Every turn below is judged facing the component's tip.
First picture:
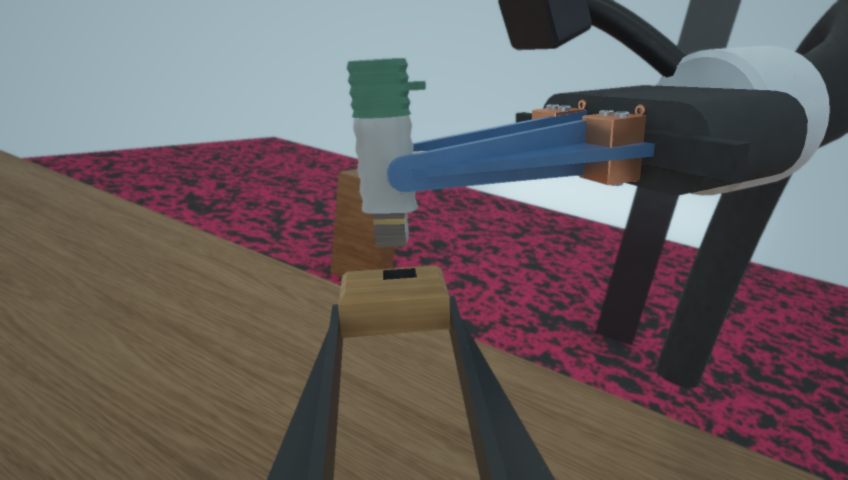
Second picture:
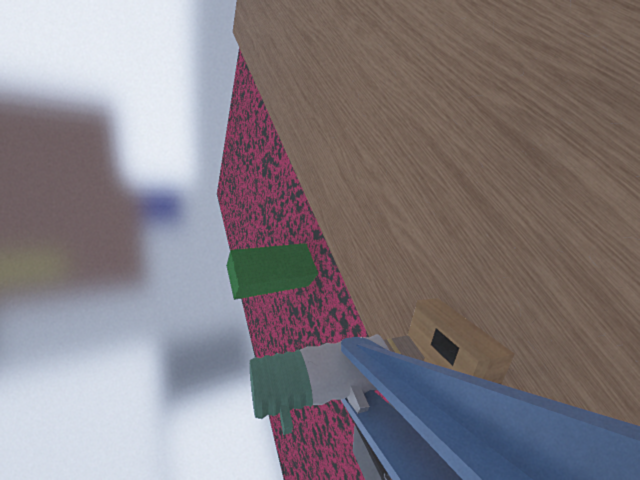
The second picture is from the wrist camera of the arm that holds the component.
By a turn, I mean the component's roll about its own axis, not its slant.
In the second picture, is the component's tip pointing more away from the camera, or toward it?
Away

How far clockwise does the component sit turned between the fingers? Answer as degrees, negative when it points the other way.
-30

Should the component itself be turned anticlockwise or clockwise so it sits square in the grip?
Clockwise

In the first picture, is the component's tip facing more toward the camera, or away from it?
Away
